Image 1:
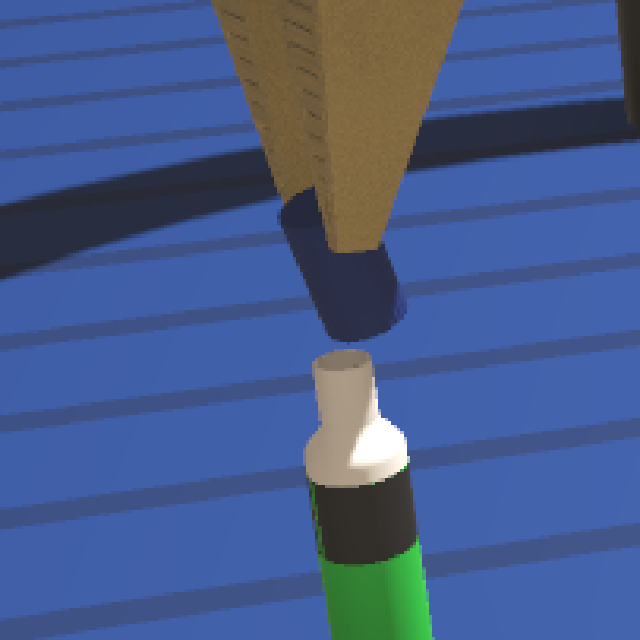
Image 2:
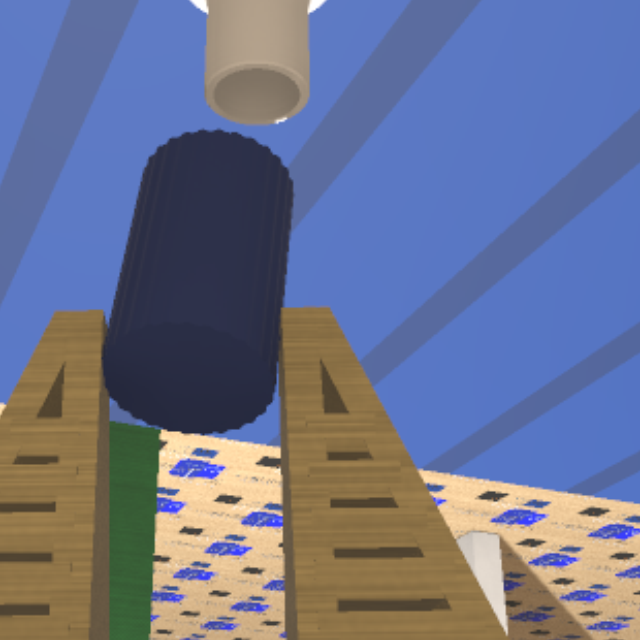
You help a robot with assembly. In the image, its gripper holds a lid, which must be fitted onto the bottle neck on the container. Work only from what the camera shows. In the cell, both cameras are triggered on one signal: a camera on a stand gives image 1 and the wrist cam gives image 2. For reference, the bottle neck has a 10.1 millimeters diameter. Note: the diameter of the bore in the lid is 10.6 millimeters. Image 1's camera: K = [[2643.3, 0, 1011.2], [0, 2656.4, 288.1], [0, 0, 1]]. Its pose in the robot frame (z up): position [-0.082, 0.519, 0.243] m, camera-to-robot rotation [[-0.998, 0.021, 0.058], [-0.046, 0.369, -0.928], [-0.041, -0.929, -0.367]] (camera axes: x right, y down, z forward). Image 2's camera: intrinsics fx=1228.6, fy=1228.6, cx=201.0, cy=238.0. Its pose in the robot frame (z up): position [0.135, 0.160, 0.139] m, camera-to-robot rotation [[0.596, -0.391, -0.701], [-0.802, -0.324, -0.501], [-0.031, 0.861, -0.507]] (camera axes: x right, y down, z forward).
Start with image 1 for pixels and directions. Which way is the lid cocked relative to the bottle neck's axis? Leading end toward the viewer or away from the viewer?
away
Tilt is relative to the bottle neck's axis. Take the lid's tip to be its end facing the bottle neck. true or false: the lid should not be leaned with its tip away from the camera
true
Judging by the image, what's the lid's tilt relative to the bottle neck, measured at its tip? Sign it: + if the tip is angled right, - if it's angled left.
12°
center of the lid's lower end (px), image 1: [367, 317]
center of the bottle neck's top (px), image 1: [341, 359]
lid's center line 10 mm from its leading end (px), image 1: [347, 270]
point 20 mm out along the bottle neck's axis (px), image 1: [326, 252]
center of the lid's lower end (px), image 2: [217, 188]
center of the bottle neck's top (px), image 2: [256, 95]
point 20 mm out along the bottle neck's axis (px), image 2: [254, 279]
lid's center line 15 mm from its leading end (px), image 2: [199, 304]
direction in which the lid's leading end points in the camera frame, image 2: [0.12, -0.70, 0.71]
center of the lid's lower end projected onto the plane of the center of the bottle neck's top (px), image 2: [219, 121]
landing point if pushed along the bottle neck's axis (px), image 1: [372, 359]
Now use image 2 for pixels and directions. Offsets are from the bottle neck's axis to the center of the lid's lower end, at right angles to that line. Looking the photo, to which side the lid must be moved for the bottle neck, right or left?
Right
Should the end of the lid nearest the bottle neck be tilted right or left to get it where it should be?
left
